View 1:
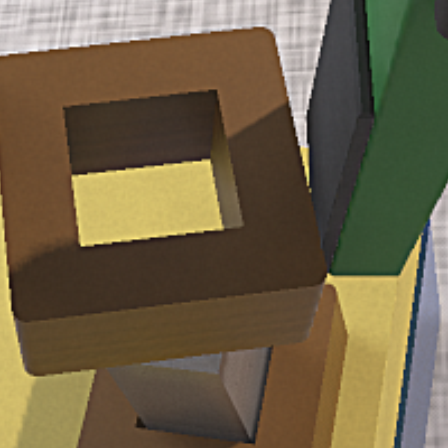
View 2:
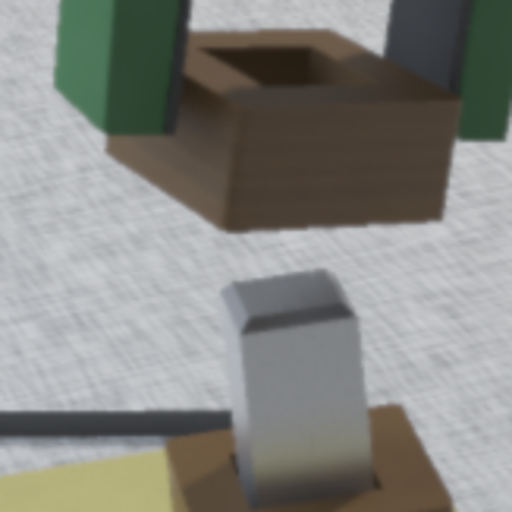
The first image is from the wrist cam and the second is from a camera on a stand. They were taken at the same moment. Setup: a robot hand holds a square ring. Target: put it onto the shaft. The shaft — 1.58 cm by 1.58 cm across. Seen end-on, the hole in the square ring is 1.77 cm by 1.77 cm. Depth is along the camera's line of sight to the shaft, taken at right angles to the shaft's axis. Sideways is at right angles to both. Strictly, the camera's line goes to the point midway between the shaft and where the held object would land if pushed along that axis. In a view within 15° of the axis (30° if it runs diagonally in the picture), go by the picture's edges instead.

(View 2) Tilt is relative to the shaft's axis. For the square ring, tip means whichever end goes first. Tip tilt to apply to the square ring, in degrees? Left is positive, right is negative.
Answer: -13°

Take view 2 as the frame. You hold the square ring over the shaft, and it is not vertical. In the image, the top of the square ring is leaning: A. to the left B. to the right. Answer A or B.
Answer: B

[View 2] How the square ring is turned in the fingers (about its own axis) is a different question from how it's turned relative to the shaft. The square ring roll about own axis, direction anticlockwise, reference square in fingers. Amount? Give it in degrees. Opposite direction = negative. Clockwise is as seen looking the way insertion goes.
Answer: 9

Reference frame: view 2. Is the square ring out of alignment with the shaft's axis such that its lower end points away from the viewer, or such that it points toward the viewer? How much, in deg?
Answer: 3 deg toward

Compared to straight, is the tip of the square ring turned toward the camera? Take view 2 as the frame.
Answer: Yes

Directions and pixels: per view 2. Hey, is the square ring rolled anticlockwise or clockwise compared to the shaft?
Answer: anticlockwise

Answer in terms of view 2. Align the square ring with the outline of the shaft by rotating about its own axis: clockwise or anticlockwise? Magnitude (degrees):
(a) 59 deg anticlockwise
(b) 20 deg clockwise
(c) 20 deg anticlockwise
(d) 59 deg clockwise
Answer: b

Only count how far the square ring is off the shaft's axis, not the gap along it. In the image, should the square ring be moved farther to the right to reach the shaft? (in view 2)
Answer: Yes

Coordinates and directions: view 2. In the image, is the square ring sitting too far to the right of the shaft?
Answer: No

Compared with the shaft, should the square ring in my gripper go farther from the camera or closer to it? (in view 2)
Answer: It should go closer to the camera.
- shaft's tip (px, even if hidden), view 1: (168, 304)
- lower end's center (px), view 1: (149, 231)
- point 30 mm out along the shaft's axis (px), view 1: (109, 192)
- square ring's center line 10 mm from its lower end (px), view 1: (150, 192)
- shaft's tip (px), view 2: (286, 292)
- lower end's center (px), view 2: (271, 186)
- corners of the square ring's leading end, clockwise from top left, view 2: (99, 151), (313, 143), (448, 223), (224, 235)
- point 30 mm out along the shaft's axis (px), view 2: (265, 75)
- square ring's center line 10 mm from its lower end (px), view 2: (281, 113)
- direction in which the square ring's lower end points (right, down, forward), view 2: [-0.12, 0.96, 0.26]
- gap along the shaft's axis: 13.4 mm
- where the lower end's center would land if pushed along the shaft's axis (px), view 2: (280, 282)
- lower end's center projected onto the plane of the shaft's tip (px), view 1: (173, 278)
